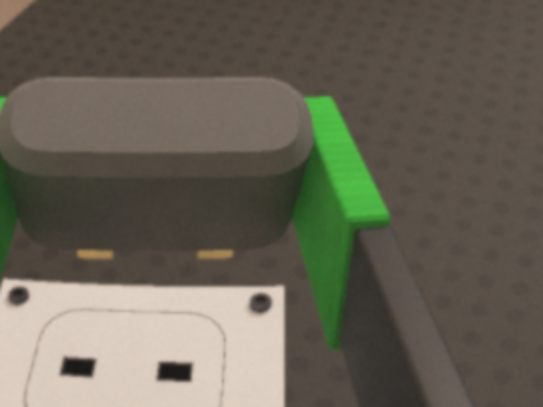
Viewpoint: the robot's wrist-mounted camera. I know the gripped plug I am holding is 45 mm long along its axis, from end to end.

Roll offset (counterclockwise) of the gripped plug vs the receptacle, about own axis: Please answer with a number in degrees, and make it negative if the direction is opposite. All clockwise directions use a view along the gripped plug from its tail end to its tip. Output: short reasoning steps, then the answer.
Across its tip, its midline runs from (79, 249) to (231, 249)
Matched to the receptacle, that would run from (79, 242) to (231, 255)
So it's rolled about 6° counterclockwise
Answer: 6
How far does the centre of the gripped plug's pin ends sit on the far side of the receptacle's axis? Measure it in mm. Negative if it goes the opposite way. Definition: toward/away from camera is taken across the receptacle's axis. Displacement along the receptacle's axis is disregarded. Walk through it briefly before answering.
Tip at (155, 250), receptacle at (125, 369)
Gap along the axis ≈ 42.9 mm
Pushed straight in, it lands at (174, 373)
Its miss has a component of 11.9 px closer to the camera
Scale that way ≈ 3.55 px/mm
Offset = 11.9 / 3.55 = 3.4 mm
Answer: -3.4
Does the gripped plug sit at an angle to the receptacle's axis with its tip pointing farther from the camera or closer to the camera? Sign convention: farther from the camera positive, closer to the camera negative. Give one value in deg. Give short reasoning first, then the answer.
Tip at (155, 250)
30 mm back along its center line: (155, 170)
If it were straight, that would be at (136, 129)
The difference has a component of 37.0 px closer to the camera
At about 4.02 px/mm, that's 37.0 / 4.02 = 9.2 mm
Its tail end leans asin(9.2 / 30) = 18° that way, so its tip points farther from the camera
Answer: 18
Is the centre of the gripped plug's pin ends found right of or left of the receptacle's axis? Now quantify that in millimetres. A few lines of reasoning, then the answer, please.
Tip at (155, 250), receptacle at (125, 369)
Gap along the axis ≈ 42.9 mm
Pushed straight in, it lands at (174, 373)
Its miss has a component of 47.3 px right
Scale that way ≈ 4.49 px/mm
Offset = 47.3 / 4.49 = 10.5 mm
Answer: 10.5 mm right
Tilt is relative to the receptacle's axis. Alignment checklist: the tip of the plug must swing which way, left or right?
right
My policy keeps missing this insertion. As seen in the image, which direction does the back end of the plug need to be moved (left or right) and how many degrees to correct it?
Left, 3 degrees
